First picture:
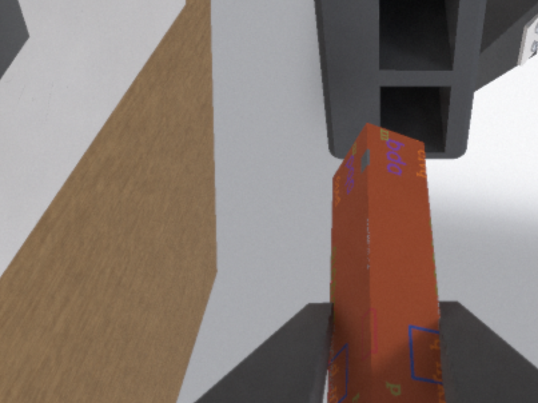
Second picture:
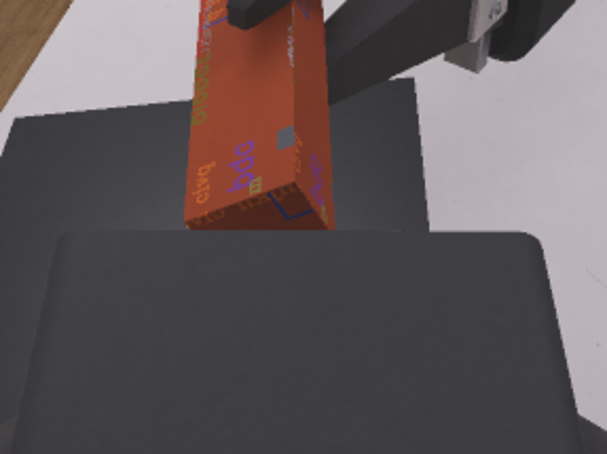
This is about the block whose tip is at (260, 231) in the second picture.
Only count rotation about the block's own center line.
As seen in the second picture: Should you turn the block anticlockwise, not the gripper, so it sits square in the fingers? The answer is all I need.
no
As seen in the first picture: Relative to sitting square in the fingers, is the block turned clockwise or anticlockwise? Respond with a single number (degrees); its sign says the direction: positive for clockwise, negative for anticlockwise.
26
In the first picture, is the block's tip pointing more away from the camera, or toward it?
away
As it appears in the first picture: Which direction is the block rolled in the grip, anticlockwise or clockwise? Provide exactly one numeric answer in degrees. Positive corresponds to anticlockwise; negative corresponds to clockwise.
-26
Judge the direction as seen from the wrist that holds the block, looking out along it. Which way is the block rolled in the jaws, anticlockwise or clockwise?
clockwise
